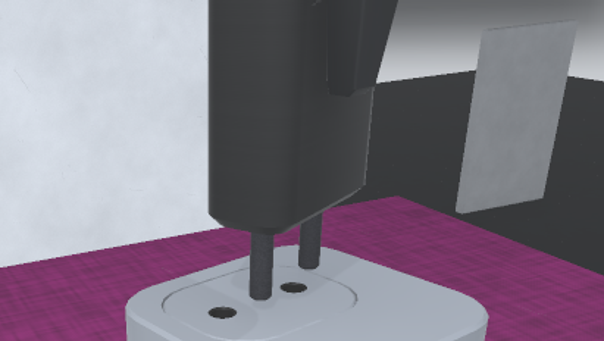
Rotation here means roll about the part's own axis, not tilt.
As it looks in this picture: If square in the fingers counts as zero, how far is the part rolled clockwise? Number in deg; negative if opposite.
-16

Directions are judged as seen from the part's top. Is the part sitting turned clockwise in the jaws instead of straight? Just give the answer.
No

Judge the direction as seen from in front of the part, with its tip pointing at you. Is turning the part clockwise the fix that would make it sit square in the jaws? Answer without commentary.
No
